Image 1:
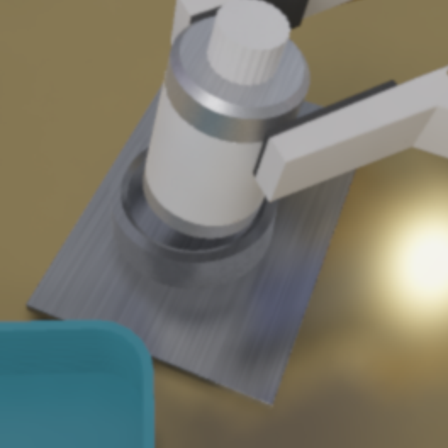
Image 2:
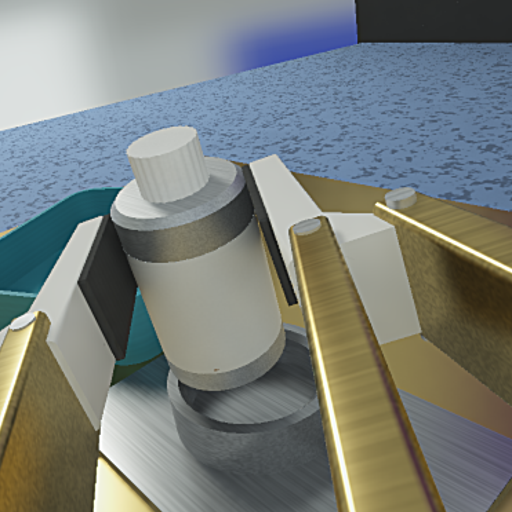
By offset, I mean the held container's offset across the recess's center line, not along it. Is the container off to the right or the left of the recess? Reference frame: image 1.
It's off to the right.
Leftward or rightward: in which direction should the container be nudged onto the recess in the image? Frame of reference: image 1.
Leftward
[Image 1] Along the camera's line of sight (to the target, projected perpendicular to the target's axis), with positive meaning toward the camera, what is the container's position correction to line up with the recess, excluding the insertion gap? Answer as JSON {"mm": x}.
{"mm": -6}
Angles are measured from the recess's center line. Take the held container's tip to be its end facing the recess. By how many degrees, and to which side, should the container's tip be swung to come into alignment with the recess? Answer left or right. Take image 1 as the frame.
8 degrees, right
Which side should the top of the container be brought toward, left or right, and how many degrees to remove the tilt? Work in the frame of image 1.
Left, 8°
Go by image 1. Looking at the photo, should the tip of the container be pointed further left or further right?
It should be pointed further right.
